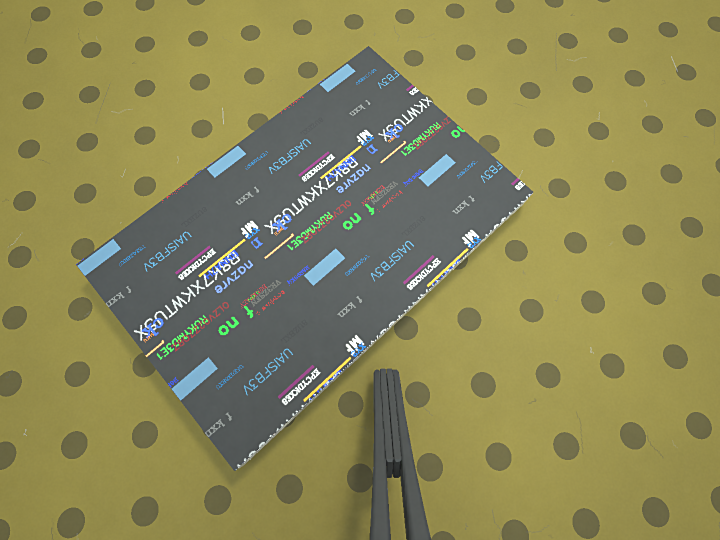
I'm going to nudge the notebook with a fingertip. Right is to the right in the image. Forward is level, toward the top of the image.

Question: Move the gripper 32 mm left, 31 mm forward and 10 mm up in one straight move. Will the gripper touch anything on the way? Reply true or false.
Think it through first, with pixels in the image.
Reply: Path of the gripper's tip: [385, 376] to [296, 285]
Height above the table: 5 mm to 14 mm
After 9 mm, a finger hits the notebook at [358, 353].
Answer: true

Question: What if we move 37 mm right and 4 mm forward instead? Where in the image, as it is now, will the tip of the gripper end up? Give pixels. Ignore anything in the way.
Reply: [488, 364]
